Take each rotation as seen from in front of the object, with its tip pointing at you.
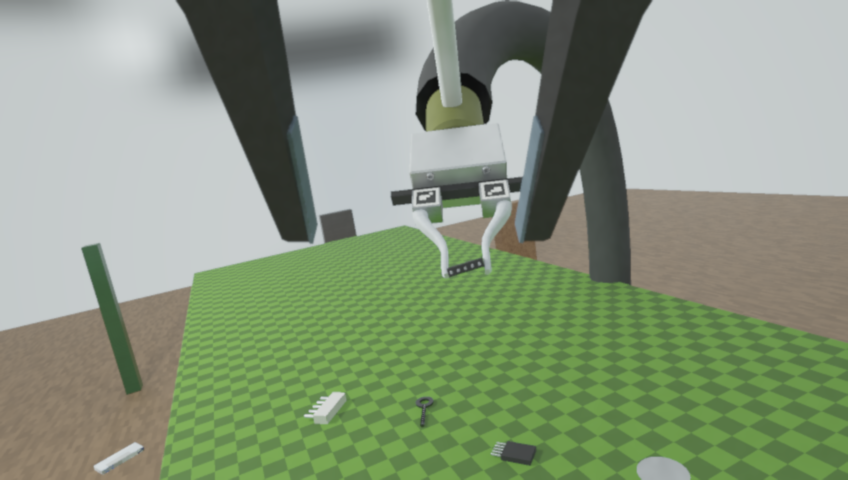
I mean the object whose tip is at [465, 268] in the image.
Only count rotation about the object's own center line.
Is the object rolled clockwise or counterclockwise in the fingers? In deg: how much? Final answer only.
12 deg counterclockwise
